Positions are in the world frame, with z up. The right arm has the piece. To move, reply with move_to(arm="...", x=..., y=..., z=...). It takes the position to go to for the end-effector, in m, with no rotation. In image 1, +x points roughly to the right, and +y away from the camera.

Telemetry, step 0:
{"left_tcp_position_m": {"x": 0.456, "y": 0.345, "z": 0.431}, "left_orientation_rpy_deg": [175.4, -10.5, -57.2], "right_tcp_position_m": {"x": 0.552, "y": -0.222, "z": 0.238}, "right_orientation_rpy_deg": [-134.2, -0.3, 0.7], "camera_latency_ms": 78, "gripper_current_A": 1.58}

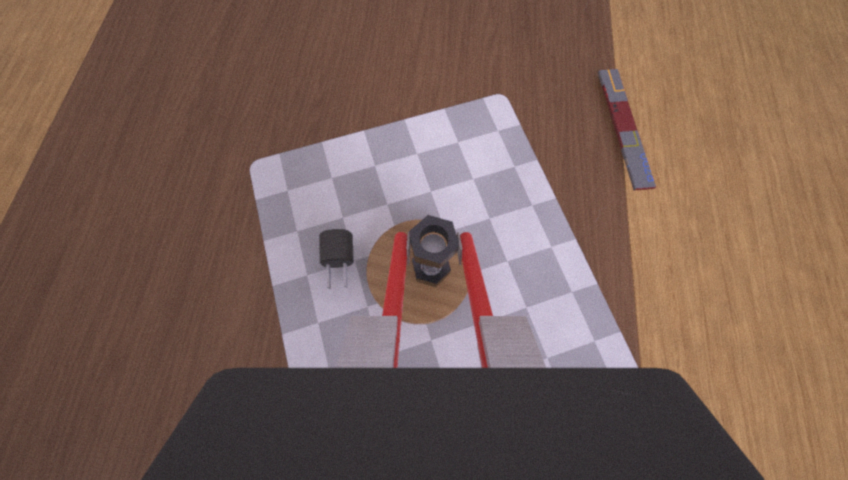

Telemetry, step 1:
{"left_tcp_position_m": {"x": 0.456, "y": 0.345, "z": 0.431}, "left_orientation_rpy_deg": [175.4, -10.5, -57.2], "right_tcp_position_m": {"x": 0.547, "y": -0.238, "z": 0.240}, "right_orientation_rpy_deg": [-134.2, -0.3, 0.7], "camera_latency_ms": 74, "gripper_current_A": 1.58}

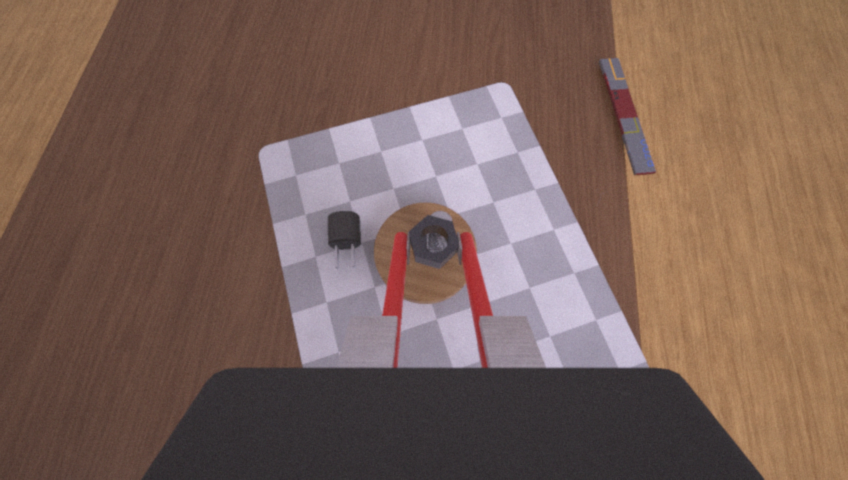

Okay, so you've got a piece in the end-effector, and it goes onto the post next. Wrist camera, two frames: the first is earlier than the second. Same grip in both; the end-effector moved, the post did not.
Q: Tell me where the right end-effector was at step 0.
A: {"x": 0.552, "y": -0.222, "z": 0.238}
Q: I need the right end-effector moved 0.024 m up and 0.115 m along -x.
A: move_to(arm="right", x=0.432, y=-0.238, z=0.264)
